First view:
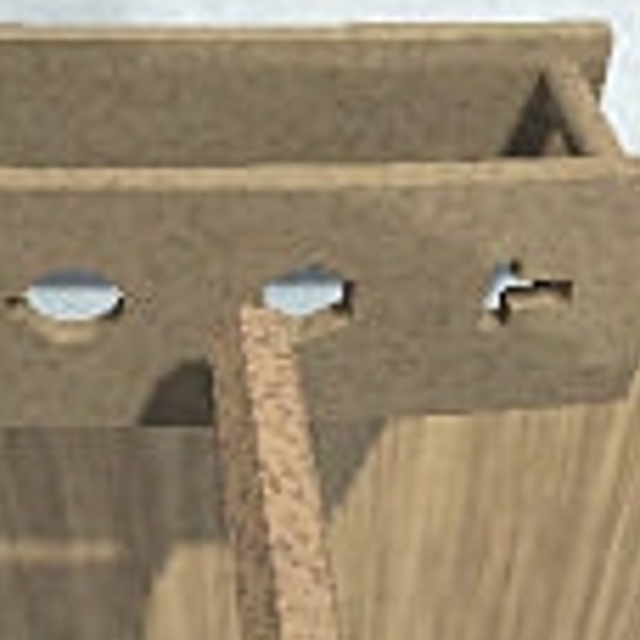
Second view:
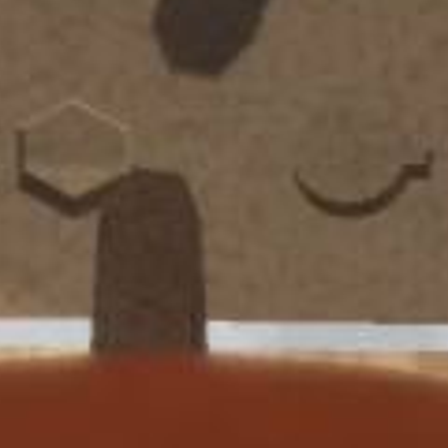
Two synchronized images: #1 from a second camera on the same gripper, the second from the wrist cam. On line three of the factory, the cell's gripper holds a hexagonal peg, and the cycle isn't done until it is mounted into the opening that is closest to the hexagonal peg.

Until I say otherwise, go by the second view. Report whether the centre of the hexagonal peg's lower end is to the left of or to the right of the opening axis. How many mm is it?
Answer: Right, 6.0 mm
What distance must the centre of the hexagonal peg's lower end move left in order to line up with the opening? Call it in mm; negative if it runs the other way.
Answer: 6.0
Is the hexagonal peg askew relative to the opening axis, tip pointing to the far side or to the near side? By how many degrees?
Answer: 0°
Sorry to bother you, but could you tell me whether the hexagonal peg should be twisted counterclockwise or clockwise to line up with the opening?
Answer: Clockwise
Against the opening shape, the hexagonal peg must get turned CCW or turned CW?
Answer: CW
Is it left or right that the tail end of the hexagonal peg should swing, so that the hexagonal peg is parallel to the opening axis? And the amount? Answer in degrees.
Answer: 0°
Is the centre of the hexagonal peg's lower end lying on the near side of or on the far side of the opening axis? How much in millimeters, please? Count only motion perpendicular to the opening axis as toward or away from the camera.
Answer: Far side, 1.5 mm
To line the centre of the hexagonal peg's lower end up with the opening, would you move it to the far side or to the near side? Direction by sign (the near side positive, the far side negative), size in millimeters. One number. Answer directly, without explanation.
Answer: 1.5
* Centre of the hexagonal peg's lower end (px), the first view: (251, 334)
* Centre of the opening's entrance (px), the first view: (307, 304)
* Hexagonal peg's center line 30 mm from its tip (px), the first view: (289, 612)
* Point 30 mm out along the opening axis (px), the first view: (356, 562)
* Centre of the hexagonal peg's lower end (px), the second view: (150, 211)
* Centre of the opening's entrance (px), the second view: (73, 159)
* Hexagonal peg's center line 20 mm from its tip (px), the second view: (149, 334)
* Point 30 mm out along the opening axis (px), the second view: (56, 341)
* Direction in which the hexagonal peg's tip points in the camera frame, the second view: [0.00, -0.48, 0.88]
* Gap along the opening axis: 5.6 mm
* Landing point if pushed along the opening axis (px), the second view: (150, 181)
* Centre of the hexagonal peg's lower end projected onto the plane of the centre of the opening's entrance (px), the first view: (244, 292)
